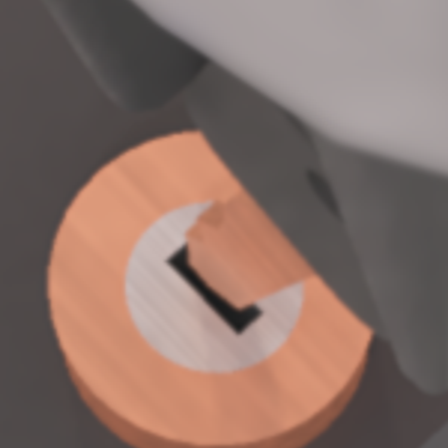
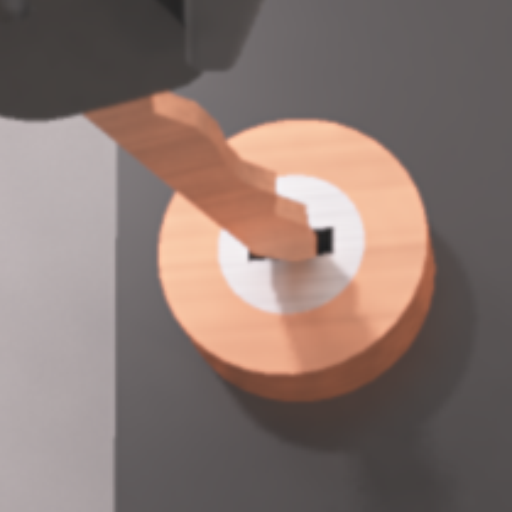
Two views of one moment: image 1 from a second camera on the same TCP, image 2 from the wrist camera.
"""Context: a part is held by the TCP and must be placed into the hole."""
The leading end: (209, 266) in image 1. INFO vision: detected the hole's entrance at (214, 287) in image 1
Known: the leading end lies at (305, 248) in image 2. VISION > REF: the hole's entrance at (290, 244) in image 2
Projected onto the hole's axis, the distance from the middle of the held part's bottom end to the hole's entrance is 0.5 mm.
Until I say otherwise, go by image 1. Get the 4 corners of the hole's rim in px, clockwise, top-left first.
(164, 260), (191, 237), (264, 313), (238, 336)

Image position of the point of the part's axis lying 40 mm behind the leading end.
(321, 199)

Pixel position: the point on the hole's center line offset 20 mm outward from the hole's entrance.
(210, 193)

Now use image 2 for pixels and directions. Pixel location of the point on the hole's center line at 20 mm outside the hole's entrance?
(251, 147)

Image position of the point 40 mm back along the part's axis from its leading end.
(66, 41)

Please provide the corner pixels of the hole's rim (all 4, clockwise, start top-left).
(247, 234), (334, 226), (334, 254), (248, 261)

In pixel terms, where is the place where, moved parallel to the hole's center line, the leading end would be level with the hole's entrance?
(305, 250)

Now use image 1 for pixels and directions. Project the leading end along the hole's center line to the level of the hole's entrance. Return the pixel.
(209, 267)

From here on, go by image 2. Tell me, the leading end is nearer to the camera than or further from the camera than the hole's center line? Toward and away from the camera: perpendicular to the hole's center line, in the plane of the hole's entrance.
Nearer

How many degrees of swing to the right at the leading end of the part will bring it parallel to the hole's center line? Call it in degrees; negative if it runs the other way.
-15

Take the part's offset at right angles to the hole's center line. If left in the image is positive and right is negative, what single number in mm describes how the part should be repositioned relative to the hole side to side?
+1.0 mm

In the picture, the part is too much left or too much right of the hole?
Too much right

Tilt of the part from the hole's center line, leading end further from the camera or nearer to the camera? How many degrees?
Nearer, 6°
